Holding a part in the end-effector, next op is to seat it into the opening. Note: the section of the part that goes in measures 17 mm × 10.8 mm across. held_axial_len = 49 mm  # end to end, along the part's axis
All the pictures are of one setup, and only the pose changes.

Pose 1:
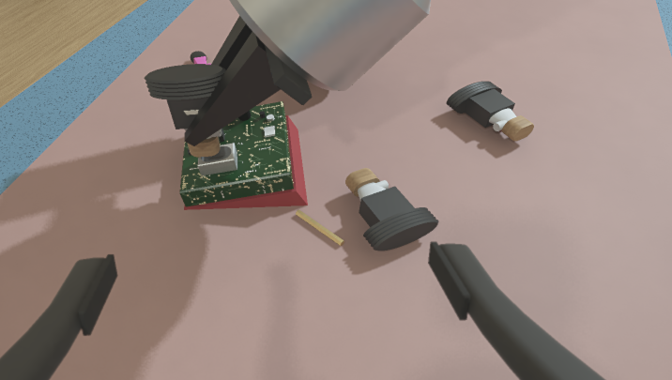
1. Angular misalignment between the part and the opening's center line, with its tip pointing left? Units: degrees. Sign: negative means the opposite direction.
4
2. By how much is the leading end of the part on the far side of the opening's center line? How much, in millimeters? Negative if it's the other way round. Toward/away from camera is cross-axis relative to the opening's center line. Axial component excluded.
2.2
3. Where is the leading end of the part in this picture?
(205, 150)
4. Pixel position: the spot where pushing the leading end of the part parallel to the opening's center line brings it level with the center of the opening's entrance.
(206, 154)
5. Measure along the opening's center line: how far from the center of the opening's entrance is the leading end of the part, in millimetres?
2.9 mm

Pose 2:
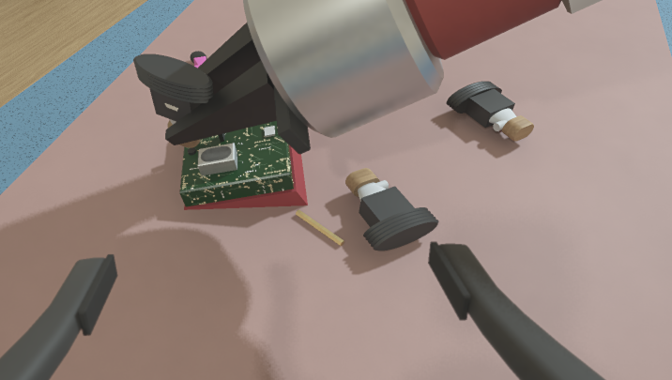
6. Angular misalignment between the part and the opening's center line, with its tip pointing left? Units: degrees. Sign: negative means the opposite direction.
7
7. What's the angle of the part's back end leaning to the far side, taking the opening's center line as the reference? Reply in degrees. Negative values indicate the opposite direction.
-15
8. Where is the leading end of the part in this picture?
(185, 138)
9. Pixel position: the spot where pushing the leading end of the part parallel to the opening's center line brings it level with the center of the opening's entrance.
(193, 158)
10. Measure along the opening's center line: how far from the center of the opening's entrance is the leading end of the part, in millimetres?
14.1 mm

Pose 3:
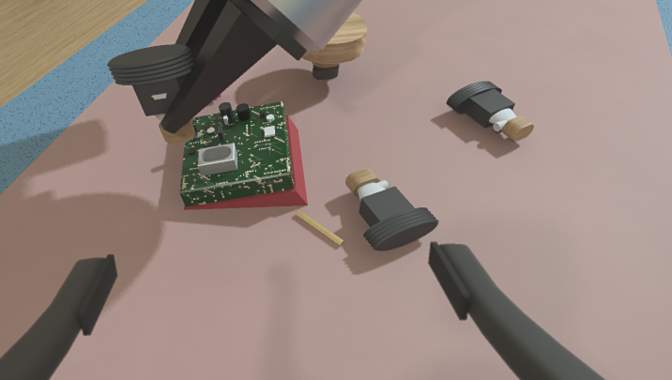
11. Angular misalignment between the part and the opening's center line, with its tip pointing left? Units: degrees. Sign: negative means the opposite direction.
0
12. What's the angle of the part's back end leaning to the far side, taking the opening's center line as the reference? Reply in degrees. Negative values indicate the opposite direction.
0
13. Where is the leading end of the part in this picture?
(180, 136)
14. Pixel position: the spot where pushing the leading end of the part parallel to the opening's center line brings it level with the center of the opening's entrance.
(189, 159)
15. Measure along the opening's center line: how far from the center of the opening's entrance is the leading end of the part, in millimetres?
16.5 mm
